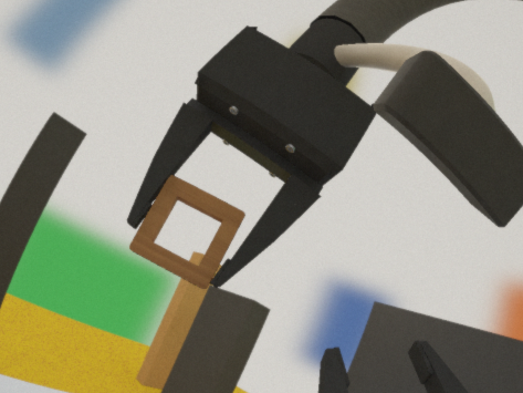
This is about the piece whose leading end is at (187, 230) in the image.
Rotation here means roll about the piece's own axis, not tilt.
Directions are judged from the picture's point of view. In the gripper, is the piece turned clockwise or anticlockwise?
anticlockwise
